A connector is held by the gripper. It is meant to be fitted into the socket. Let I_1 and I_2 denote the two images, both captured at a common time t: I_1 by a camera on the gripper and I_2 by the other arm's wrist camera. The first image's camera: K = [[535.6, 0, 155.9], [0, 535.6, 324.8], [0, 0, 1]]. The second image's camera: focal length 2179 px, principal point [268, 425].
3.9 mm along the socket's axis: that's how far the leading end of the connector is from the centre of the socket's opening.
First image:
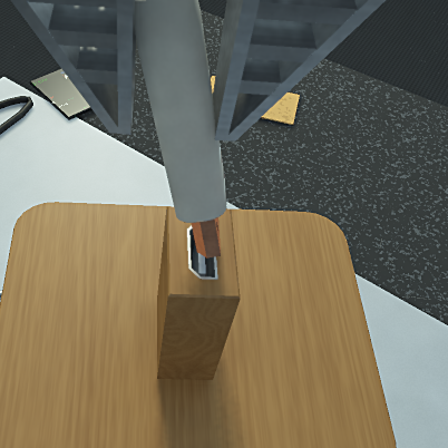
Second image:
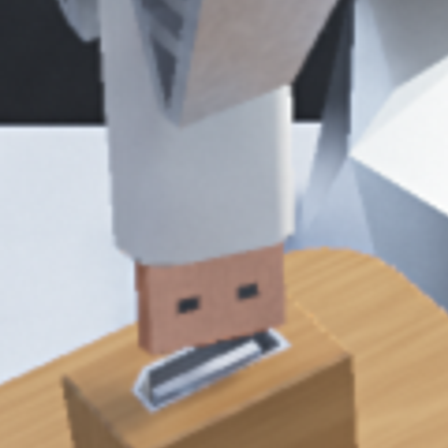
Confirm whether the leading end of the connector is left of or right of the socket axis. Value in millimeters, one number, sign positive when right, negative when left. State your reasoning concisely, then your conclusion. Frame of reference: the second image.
Bottom at [208, 335], socket at [206, 362]
Gap along the axis ≈ 3.9 mm
Pushed straight in, it lands at [211, 366]
Its miss has a component of 5.3 px right
Scale that way ≈ 10.68 px/mm
Offset = 5.3 / 10.68 = 0.5 mm
Final answer: 0.5

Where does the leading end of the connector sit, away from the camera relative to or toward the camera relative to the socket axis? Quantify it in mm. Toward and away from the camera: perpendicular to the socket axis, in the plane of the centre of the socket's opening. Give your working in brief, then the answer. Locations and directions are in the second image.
The second image: bottom at [208, 335], socket at [206, 362]
The first image: bottom at [208, 236], socket at [201, 249]
Let g be the gap along the axis, d the offset away from the second image's camera, and s the offset to the right in the second image
s ≈ 0.5 mm
In the second image it looks 2.5 mm out along the axis: 0.75 g + 0.66 d = 2.5
In the first image it looks 0.8 mm across the axis (right is positive): -0.96 d + 0.28 s = 0.8
Solving: g = 3.9 mm, d = -0.7 mm
Final answer: toward, 0.7 mm

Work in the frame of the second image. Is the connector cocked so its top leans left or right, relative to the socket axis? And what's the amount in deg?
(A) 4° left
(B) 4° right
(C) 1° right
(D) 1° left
B

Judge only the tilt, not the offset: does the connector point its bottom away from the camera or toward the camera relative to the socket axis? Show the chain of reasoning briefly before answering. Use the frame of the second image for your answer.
Bottom at [208, 335]
10 mm back along its center line: [203, 231]
If it were straight, that would be at [198, 250]
The difference has a component of 23.3 px away from the camera
At about 6.9 px/mm, that's 23.3 / 6.9 = 3.4 mm
Its top leans asin(3.4 / 10) = 20° that way, so its bottom points toward the camera
Final answer: toward

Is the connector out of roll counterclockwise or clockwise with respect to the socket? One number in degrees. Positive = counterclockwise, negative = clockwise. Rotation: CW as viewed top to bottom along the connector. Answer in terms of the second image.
-2
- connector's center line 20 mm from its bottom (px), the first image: [191, 144]
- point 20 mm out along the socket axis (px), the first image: [216, 174]
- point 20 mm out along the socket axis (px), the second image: [186, 192]
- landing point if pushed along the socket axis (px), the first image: [205, 248]

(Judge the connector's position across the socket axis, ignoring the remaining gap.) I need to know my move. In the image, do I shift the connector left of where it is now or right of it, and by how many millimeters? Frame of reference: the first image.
Left of it, 0.8 mm

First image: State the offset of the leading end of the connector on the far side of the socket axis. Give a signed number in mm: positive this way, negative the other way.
0.3

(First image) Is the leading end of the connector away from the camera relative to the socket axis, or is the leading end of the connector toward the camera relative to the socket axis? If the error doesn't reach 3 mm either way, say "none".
none
